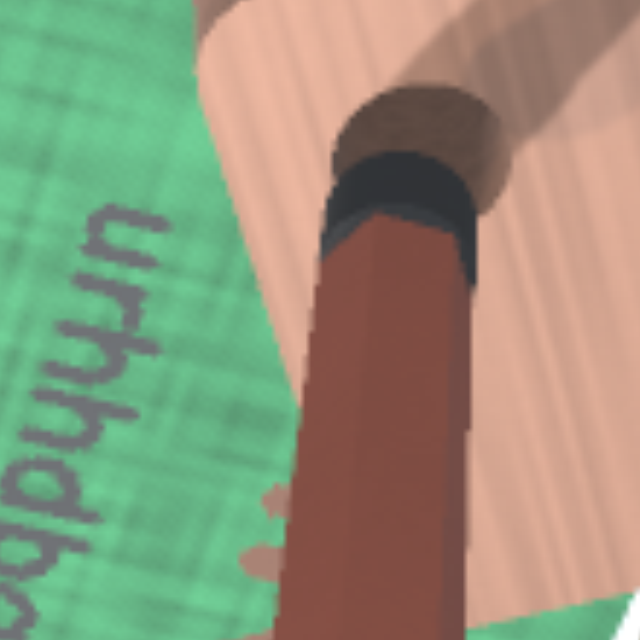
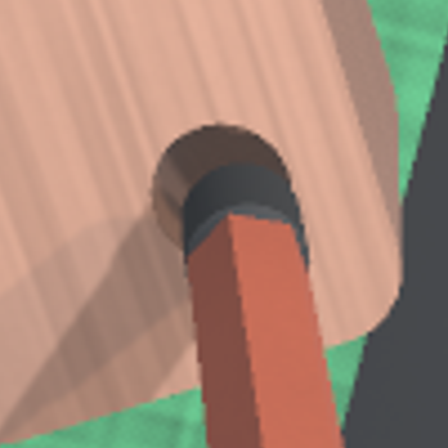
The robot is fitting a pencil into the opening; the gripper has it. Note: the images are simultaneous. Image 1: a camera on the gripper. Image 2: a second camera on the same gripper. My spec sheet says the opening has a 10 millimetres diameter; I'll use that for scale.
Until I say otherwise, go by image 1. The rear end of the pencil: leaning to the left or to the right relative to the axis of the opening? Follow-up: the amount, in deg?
left, 4°
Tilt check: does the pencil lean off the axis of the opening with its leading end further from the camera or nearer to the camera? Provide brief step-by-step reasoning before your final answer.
If it were straight, the pencil would be seen about 32° from end-on
It's seen about 23° from end-on
Its rear end leans 32 - 23 = 9° nearer to the camera, so its leading end points further from the camera
Final answer: further
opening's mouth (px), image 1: (422, 161)
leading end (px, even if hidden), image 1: (400, 214)
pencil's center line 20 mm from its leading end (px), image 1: (389, 373)
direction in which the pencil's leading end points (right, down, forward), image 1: [0.10, -0.42, 0.90]
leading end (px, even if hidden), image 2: (240, 215)
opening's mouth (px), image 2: (221, 195)
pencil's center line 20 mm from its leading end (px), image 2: (259, 337)
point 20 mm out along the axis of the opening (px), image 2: (205, 266)
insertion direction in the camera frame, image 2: [0.01, -0.40, 0.92]
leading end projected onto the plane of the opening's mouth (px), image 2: (244, 196)
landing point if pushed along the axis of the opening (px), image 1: (393, 160)
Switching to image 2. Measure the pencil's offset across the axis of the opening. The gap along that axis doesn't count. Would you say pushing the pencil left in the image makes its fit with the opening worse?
No
